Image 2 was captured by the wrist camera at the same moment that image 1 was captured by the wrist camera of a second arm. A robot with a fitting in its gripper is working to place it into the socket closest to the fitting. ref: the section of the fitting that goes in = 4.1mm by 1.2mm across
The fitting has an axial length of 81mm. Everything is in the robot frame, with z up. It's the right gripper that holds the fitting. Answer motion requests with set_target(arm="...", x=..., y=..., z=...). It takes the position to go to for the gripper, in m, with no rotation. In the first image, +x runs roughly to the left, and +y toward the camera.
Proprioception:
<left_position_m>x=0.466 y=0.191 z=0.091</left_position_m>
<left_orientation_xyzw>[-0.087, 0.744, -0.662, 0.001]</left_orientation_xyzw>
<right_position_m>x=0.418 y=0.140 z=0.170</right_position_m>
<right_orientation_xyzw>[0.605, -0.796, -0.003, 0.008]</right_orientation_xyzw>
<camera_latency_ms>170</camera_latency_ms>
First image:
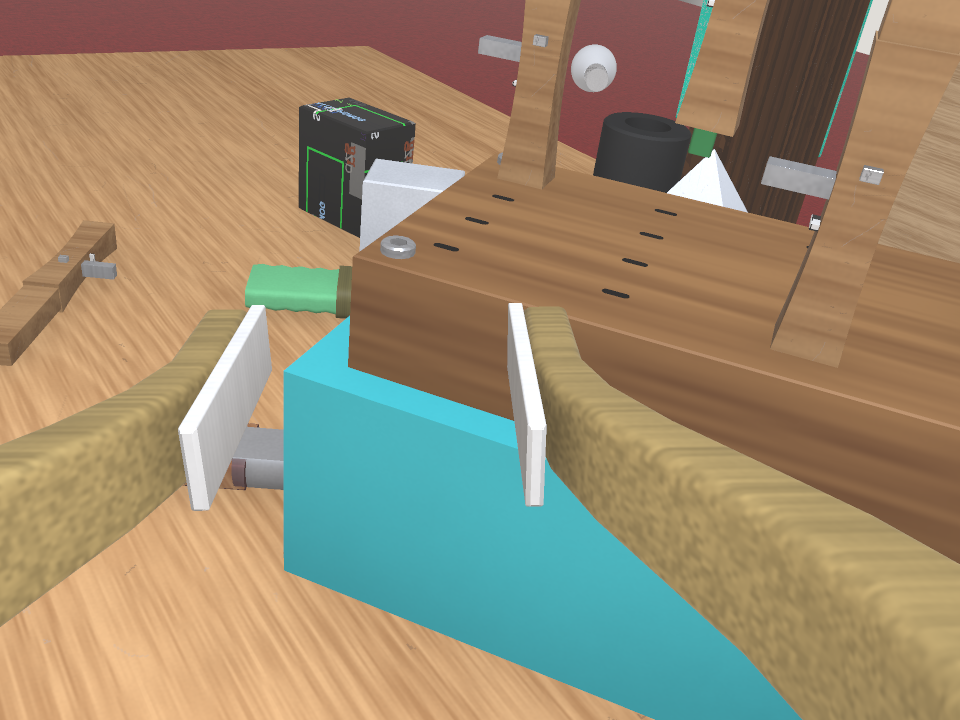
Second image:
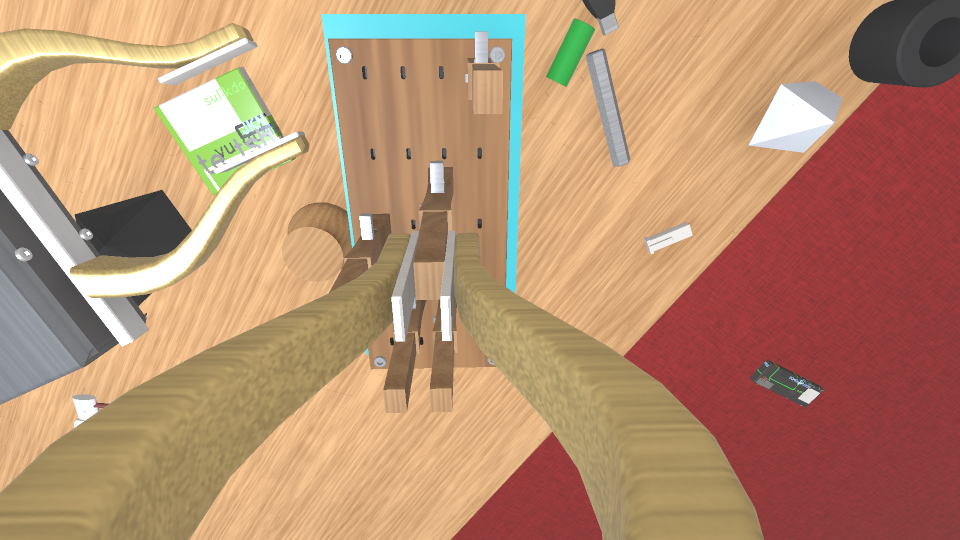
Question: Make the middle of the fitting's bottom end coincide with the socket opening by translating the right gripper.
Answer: set_target(arm="right", x=0.423, y=0.138, z=0.153)
